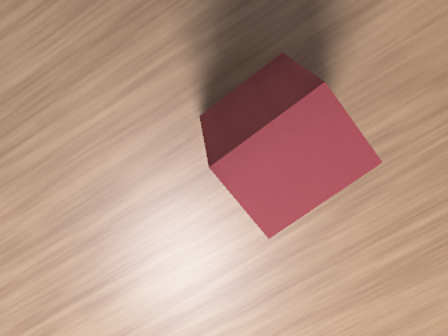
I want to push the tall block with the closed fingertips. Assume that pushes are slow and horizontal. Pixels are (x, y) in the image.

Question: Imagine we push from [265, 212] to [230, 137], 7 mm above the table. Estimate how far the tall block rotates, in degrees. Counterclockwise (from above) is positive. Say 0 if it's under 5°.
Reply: -40
